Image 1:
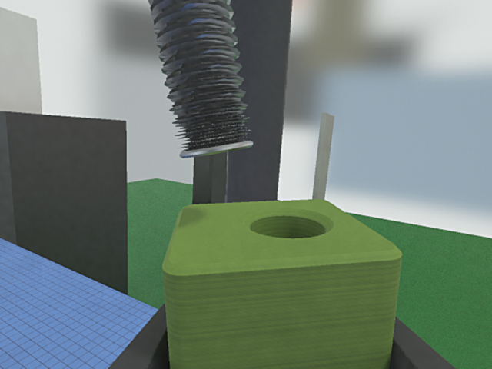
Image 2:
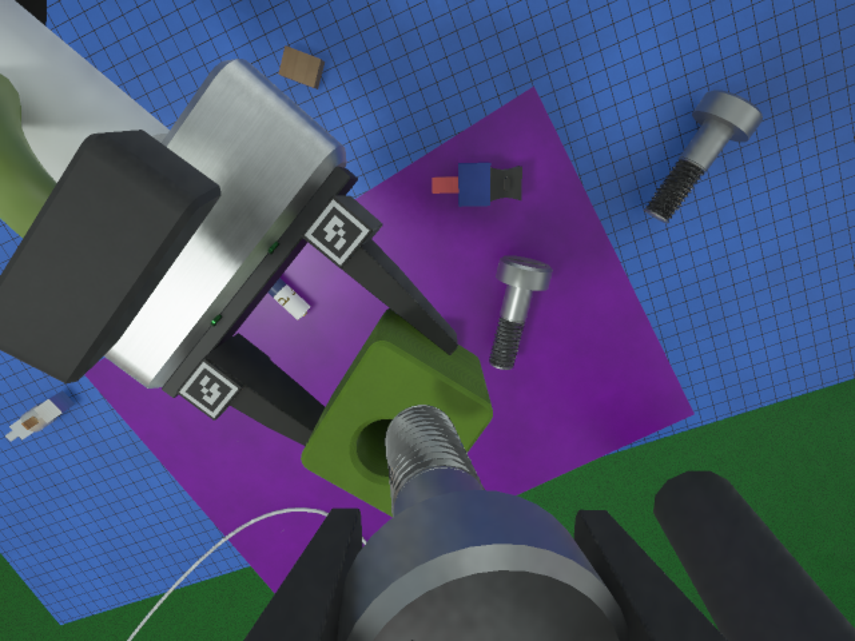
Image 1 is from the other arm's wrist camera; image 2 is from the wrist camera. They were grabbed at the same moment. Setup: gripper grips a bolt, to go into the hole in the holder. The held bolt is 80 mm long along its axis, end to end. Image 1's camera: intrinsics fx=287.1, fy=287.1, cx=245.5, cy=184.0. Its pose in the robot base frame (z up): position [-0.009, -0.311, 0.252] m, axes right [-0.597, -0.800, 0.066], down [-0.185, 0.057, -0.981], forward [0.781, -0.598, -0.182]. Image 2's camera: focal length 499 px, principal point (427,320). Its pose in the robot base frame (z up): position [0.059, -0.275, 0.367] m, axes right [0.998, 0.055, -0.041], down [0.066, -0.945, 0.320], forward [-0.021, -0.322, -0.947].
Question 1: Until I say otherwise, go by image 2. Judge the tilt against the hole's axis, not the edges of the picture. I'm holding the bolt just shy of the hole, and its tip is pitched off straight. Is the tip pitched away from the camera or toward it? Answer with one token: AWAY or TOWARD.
AWAY
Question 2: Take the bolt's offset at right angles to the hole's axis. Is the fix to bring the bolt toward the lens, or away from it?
Away from the lens, 16.5 mm.
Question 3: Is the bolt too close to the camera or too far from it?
Too close
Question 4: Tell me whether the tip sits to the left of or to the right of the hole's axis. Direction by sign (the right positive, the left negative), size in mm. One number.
+9.2
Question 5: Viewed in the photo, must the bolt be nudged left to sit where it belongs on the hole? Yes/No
Yes
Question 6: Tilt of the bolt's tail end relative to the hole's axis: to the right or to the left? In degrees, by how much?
Right, 7°
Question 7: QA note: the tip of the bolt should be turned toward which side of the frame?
Right
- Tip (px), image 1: (217,152)
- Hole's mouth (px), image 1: (287,220)
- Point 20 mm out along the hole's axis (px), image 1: (288,148)
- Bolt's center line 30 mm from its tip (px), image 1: (195,30)
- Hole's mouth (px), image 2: (387,451)
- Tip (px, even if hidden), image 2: (420,437)
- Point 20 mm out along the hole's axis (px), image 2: (381,486)
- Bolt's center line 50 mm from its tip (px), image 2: (450,546)
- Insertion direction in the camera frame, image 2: [0.02, -0.24, 0.97]
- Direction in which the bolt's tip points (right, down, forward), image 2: [-0.12, -0.16, 0.98]
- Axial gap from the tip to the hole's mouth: 19.5 mm
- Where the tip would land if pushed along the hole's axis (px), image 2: (422,408)
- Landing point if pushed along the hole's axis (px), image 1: (219,222)
